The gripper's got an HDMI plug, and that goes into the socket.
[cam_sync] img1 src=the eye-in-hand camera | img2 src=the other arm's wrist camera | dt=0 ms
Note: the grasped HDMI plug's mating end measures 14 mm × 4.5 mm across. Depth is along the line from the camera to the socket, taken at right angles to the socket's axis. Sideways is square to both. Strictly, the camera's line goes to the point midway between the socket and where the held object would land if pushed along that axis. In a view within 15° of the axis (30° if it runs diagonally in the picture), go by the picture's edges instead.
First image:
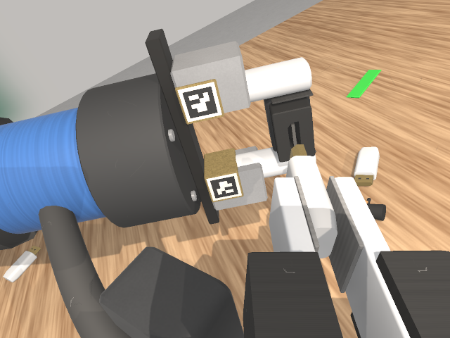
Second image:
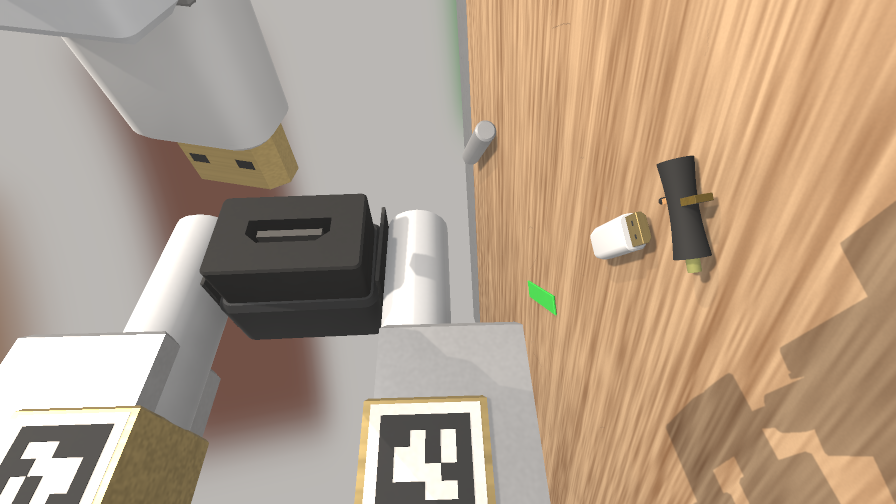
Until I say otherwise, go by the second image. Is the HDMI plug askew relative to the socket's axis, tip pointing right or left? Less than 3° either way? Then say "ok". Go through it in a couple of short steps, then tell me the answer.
Tip at (244, 173)
10 mm back along its center line: (210, 111)
If it were straight, that would be at (209, 110)
The difference has a component of 0.2 px right
At about 9.21 px/mm, that's 0.2 / 9.21 = 0.0 mm
Its tail end leans asin(0.0 / 10) = 0° that way
So: ok
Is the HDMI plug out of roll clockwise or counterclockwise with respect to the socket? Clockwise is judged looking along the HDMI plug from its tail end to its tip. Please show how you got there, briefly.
Across its tip, its midline runs from (197, 166) to (292, 180)
Matched to the socket, that would run from (192, 175) to (296, 172)
So it's rolled about 14° clockwise
So: Clockwise
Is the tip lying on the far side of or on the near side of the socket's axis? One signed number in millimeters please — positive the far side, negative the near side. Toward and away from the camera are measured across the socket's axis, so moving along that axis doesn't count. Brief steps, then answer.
The second image: tip at (244, 173), socket at (287, 230)
The first image: tip at (295, 158), socket at (294, 136)
Let g be the gap along the axis, d the offset away from the second image's camera, and s the offset to the right in the second image
s ≈ -1.7 mm
In the second image it looks 9.3 mm out along the axis: 0.68 g + 0.73 d + 0.01 s = 9.3
In the first image it looks -2.6 mm across the axis (right is positive): 0.94 d + 0.35 s = -2.6
Solving: g = 16.0 mm, d = -2.1 mm
So: -2.1
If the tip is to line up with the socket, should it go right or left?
Right
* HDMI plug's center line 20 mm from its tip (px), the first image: (305, 192)
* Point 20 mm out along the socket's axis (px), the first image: (304, 164)
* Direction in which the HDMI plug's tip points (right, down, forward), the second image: [-0.01, 0.57, 0.82]
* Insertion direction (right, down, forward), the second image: [0.00, 0.57, 0.82]
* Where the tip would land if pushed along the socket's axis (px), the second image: (283, 242)
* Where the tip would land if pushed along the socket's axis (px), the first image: (288, 137)
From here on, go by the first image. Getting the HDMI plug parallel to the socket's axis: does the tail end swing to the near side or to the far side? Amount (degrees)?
0°
